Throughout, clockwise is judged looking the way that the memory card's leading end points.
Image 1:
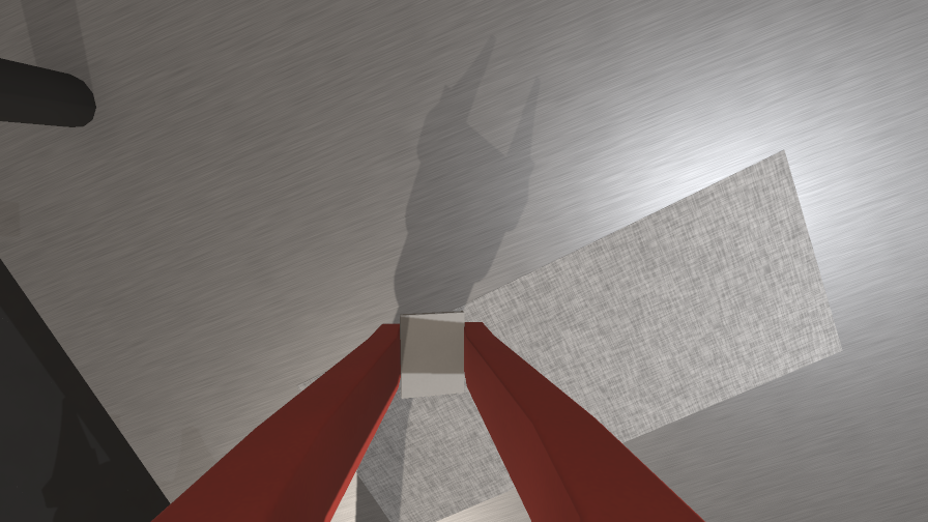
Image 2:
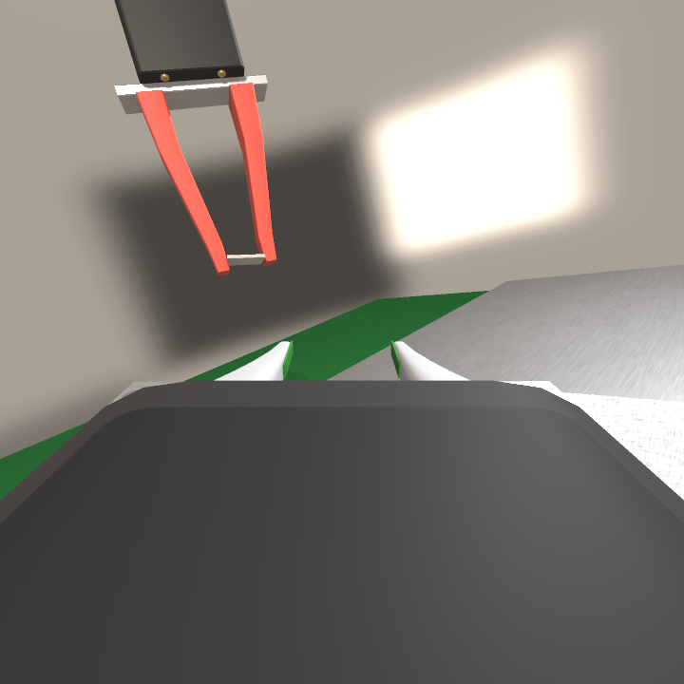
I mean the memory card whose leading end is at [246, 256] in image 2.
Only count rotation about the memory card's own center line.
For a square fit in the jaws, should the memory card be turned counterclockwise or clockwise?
clockwise
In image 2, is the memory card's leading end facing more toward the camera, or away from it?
toward
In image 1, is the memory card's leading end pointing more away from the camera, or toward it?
away
